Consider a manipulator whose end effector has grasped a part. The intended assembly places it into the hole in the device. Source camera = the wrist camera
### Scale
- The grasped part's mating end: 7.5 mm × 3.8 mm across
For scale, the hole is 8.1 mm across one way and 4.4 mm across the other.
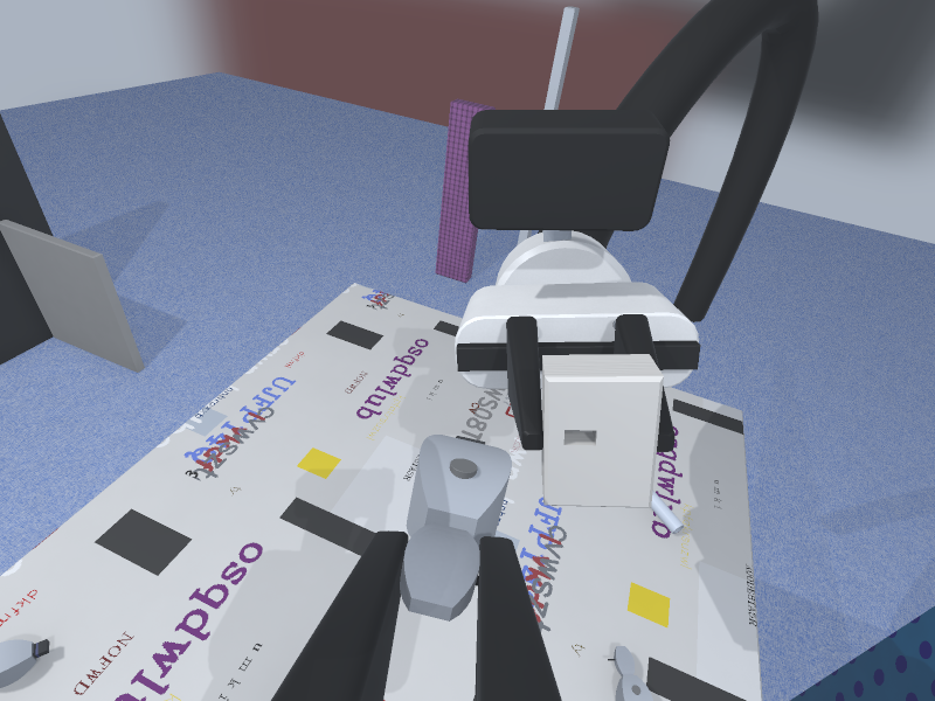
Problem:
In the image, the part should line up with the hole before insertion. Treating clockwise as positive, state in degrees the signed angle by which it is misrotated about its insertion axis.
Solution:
+13°
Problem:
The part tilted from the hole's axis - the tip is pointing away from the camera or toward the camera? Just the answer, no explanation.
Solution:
Away
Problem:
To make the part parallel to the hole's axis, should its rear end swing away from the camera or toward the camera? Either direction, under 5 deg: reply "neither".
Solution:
Away
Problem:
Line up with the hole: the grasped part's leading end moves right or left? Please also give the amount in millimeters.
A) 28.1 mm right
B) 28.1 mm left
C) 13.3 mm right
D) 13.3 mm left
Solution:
A
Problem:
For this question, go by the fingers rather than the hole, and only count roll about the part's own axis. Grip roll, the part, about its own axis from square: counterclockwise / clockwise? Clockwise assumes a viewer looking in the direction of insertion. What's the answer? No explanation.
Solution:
Clockwise
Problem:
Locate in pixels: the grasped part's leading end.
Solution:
[469, 445]
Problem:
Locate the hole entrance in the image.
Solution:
[580, 437]
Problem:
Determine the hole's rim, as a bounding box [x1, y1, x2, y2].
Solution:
[564, 430, 596, 445]
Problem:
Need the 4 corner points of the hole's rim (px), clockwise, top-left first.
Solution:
[564, 430], [596, 430], [596, 445], [564, 445]
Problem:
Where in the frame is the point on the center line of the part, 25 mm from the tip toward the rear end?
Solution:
[457, 497]
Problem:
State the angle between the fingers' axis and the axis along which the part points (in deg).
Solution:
6
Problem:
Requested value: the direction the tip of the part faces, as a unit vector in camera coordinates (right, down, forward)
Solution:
[0.11, -0.25, 0.96]
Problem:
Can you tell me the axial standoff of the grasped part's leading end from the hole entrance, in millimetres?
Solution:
4.8
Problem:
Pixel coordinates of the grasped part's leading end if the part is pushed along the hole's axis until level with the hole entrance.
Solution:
[471, 435]
